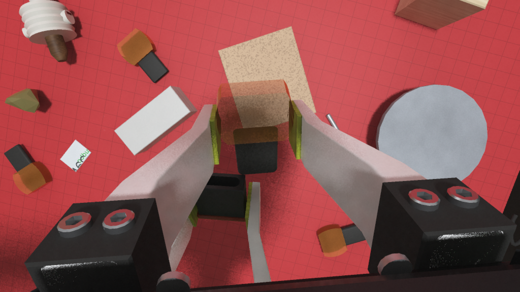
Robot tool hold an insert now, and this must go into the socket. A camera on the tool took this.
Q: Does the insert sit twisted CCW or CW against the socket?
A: It sits twisted 9° CCW.
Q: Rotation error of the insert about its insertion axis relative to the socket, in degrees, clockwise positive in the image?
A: -9
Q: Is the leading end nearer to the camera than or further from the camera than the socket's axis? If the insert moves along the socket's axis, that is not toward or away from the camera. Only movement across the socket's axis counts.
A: further
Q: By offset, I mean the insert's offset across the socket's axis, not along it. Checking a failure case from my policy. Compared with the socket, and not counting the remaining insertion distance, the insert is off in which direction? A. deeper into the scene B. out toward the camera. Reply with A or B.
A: A
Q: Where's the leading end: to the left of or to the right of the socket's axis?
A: right
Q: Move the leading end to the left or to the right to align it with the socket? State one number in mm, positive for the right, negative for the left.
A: -20.6
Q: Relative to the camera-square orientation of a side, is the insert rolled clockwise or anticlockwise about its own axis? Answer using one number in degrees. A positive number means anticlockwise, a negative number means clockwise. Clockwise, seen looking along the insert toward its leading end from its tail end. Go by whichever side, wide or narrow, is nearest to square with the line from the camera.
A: 2
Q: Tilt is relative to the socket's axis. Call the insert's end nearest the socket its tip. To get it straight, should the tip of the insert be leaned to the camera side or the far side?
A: Lean it 2° to the far side.
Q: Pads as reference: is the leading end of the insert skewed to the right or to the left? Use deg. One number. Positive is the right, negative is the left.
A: 1
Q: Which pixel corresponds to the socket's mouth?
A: [218, 180]
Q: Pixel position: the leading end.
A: [257, 170]
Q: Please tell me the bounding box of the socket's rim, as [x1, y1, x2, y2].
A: [197, 175, 239, 186]
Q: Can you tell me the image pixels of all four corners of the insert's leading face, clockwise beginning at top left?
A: [239, 168], [275, 165], [276, 172], [239, 175]
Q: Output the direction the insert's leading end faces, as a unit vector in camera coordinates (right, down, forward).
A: [0.03, 0.70, 0.71]
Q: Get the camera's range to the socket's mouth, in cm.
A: 15.5 cm
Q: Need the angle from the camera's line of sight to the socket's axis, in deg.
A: 37
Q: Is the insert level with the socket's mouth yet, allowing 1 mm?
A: yes
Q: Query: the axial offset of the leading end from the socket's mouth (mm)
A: 0.4
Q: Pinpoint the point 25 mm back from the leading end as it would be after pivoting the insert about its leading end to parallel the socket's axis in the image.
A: [257, 136]
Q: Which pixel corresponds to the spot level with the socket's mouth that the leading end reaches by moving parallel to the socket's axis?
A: [257, 170]
